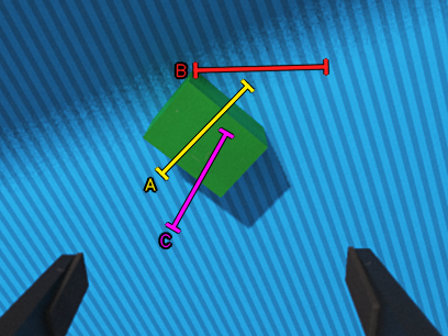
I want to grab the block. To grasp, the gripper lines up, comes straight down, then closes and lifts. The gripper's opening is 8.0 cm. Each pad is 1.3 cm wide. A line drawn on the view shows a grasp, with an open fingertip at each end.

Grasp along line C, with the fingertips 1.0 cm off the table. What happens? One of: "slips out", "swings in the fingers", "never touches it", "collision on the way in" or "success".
collision on the way in
